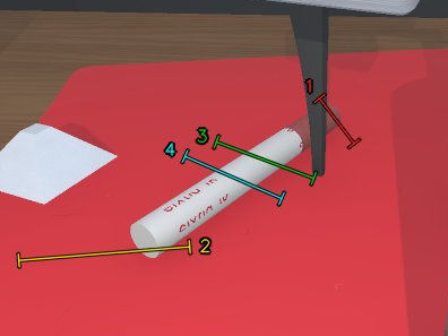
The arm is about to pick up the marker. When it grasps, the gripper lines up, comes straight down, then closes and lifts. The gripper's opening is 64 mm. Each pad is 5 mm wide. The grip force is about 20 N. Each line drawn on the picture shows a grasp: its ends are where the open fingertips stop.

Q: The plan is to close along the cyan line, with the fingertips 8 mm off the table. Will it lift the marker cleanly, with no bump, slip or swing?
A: Yes
